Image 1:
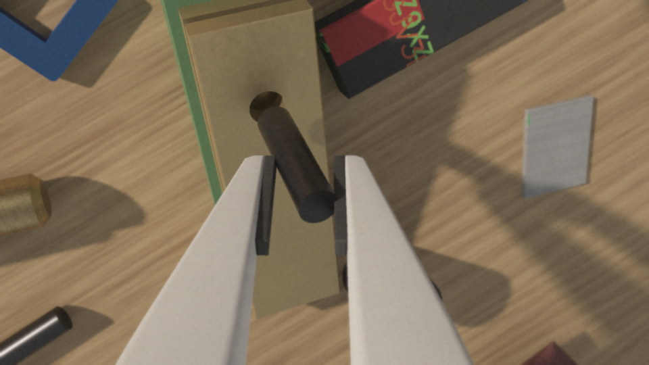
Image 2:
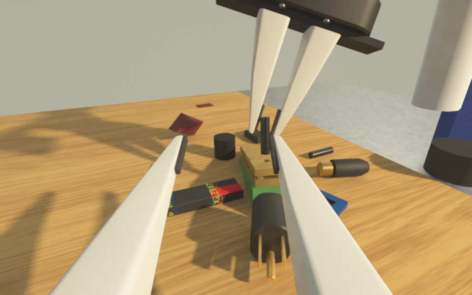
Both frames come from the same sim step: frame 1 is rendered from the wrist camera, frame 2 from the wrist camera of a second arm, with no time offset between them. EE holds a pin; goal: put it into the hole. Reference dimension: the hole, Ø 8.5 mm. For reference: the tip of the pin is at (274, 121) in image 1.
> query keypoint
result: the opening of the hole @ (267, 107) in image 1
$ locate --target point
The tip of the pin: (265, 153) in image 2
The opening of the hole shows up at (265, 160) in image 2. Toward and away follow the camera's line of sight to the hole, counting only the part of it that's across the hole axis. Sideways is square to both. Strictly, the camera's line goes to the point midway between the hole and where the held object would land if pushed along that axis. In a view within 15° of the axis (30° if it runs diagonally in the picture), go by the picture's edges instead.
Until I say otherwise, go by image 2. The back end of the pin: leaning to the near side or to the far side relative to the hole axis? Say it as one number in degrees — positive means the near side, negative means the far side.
0
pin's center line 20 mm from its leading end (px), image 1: (301, 173)
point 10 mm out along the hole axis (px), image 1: (279, 130)
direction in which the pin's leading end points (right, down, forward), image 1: [-0.32, -0.59, 0.74]
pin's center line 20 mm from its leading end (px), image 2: (265, 130)
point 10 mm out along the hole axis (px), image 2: (265, 149)
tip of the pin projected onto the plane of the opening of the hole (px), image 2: (265, 160)
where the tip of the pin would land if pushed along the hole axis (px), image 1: (267, 108)
